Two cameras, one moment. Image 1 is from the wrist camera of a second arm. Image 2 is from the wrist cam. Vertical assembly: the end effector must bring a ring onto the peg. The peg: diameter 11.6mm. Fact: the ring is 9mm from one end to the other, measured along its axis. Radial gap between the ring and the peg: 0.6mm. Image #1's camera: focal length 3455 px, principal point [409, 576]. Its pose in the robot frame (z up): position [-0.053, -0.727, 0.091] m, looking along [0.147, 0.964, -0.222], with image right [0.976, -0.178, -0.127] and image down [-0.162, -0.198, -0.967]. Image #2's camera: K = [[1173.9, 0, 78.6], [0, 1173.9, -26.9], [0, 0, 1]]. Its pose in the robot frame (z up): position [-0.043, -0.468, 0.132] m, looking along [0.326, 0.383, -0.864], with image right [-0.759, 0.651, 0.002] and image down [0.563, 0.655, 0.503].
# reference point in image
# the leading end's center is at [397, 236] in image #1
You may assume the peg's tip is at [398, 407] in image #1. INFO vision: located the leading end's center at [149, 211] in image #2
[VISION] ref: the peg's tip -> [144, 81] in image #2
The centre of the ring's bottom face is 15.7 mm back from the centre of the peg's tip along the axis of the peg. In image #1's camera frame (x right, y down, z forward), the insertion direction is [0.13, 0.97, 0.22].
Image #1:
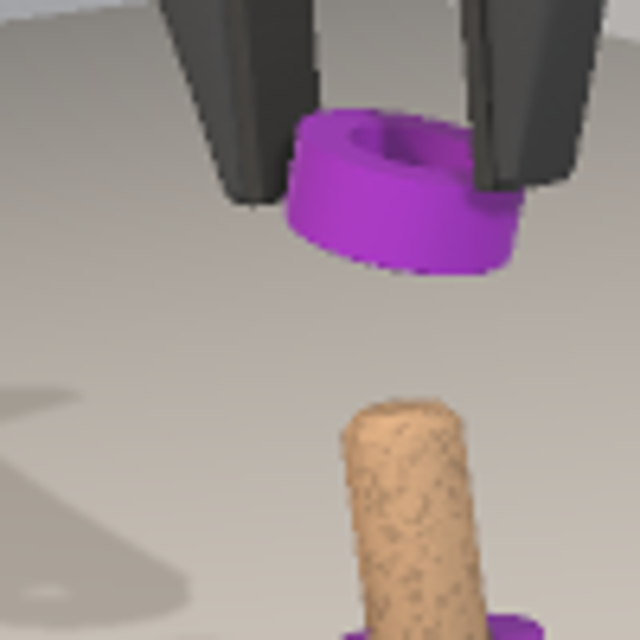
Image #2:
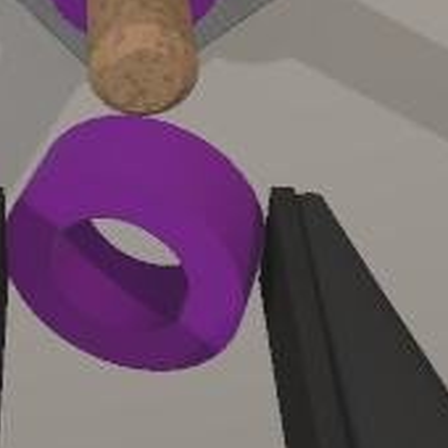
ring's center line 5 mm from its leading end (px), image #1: [407, 185]
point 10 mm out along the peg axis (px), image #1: [385, 302]
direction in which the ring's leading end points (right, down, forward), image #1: [-0.18, 0.90, 0.39]
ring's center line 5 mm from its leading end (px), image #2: [132, 247]
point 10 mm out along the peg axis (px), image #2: [149, 143]
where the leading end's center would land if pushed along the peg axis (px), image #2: [141, 108]
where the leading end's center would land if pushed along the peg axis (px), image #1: [418, 399]
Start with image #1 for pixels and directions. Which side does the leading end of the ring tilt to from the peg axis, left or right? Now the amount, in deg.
17° left
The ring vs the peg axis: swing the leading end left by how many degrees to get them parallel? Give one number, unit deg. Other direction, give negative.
-17
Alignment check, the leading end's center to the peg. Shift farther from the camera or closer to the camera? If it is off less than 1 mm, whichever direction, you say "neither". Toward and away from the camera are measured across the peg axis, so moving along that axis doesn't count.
closer
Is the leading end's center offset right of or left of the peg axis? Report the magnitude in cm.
0.20 cm right
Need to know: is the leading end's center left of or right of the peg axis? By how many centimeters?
0.20 cm right
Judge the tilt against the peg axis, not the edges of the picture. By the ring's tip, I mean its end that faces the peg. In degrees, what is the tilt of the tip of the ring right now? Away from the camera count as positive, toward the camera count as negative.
+11°
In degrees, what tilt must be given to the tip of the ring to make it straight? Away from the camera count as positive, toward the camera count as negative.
-11°
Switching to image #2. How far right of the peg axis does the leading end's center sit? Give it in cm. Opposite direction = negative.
-0.05
